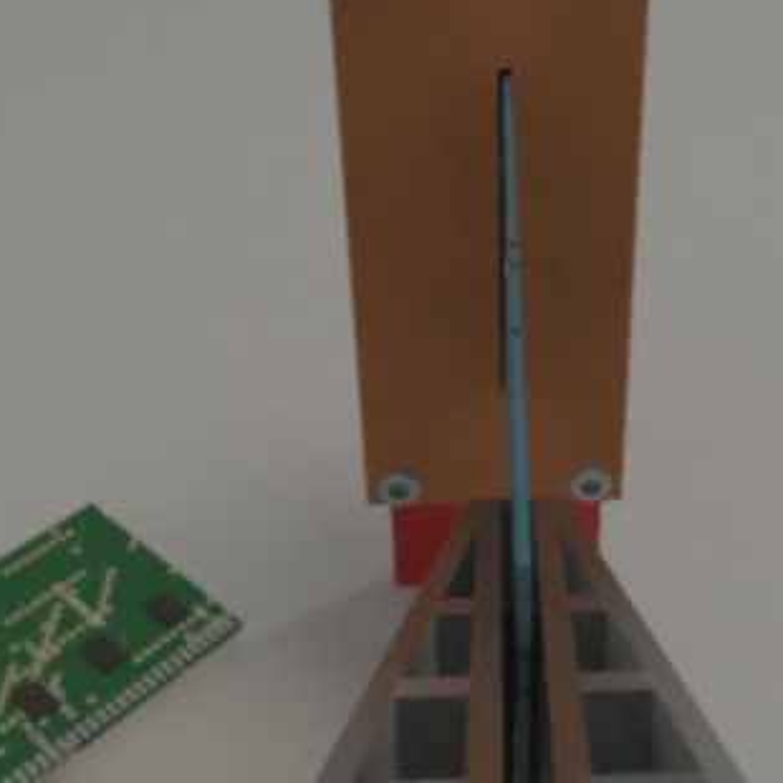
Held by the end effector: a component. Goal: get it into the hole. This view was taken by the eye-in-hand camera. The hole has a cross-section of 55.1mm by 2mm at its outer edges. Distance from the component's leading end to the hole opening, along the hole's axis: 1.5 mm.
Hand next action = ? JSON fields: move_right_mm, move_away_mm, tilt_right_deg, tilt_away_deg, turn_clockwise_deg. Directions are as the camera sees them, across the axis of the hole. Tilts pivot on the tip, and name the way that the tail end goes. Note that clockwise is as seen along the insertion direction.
{"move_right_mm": -0.3, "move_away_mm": 0.0, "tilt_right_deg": 0, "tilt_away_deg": 0, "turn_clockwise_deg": 0}
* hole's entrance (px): (505, 244)
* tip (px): (508, 250)
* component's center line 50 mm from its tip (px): (514, 496)
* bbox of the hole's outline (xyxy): [497, 71, 512, 394]
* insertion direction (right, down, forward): [-0.05, -0.48, 0.88]
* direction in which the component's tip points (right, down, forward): [-0.06, -0.48, 0.88]
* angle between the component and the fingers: 17°
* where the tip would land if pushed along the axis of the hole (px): (507, 244)
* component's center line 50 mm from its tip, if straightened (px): (512, 496)
